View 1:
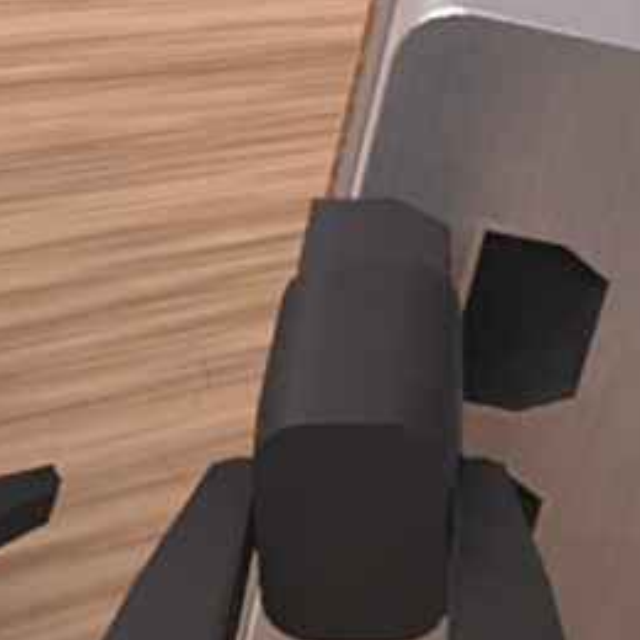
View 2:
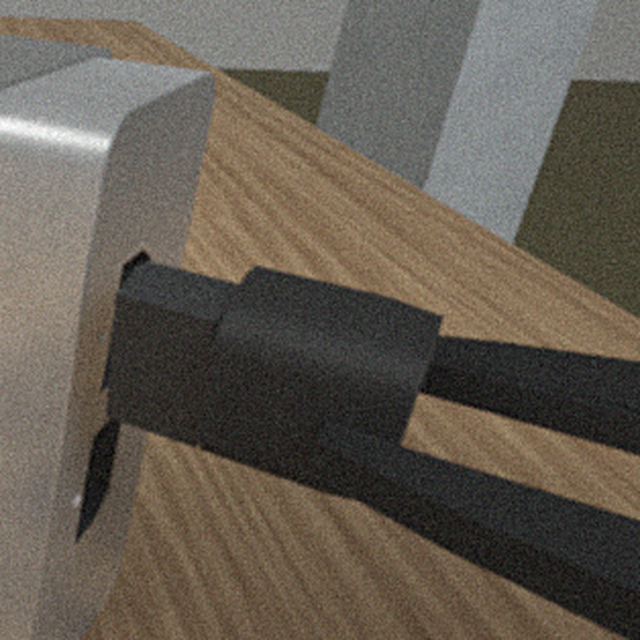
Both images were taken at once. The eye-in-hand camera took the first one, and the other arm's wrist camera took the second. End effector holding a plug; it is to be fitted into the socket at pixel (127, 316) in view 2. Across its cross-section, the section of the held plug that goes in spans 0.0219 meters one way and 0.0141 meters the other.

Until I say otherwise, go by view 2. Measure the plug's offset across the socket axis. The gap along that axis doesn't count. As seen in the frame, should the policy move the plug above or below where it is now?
Above
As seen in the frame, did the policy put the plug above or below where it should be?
Below
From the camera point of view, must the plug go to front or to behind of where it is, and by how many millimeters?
To behind, 18 mm
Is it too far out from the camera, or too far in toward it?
Too far in toward the camera, 18 mm.
